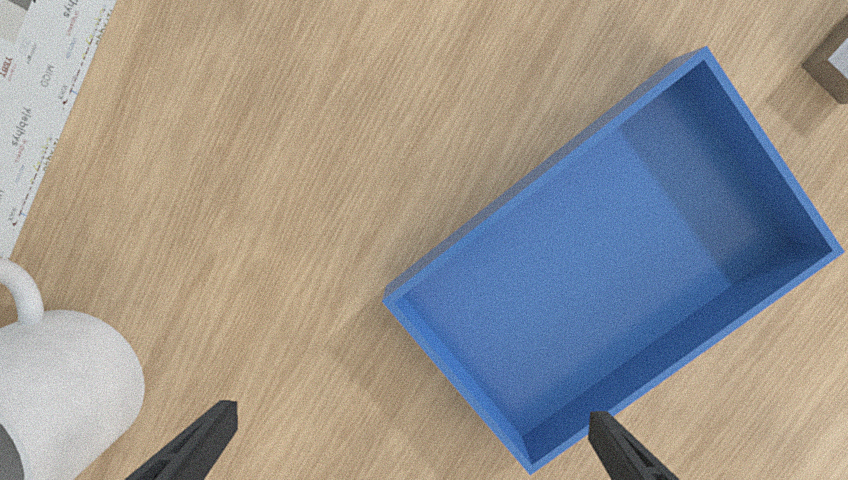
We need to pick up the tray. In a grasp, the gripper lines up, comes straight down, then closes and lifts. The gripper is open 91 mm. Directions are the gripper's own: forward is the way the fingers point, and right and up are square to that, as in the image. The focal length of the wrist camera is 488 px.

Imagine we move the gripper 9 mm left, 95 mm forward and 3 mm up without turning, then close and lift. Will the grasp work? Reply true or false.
false
